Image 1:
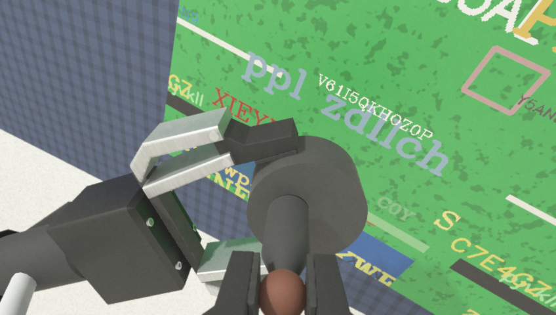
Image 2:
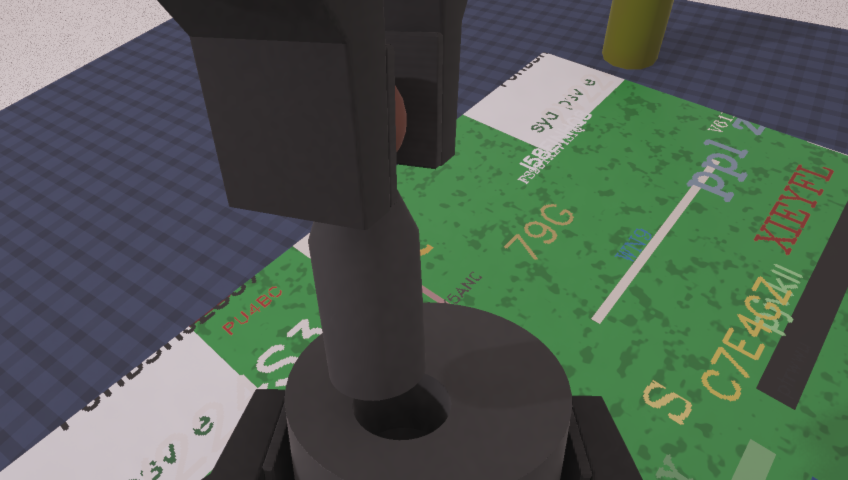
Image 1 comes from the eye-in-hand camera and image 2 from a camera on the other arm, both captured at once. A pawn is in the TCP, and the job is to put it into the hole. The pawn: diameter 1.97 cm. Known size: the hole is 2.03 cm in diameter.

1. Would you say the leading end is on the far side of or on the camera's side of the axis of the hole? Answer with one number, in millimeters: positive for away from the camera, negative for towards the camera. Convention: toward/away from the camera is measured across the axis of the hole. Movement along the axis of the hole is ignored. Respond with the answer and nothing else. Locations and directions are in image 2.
2.1

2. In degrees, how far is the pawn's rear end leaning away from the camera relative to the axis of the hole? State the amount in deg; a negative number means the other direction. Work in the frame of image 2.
-1

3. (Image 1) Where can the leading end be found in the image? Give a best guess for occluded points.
[288, 211]

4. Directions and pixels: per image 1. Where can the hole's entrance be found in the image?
[288, 211]

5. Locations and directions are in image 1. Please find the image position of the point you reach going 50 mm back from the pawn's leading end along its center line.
[282, 294]

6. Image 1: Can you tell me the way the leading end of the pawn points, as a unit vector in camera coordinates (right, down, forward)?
[0.07, -0.44, 0.90]

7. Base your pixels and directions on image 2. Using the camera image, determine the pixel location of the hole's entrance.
[402, 402]

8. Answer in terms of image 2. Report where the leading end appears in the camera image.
[378, 367]

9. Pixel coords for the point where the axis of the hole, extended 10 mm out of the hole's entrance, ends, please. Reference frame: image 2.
[401, 363]

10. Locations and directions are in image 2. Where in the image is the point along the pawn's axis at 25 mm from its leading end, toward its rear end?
[366, 259]

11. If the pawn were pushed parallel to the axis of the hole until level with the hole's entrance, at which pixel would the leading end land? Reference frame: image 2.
[379, 396]

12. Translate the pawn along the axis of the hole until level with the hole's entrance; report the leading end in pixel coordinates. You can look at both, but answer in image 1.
[288, 202]

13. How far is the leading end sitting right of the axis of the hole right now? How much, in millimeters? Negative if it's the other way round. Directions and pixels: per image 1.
-0.1
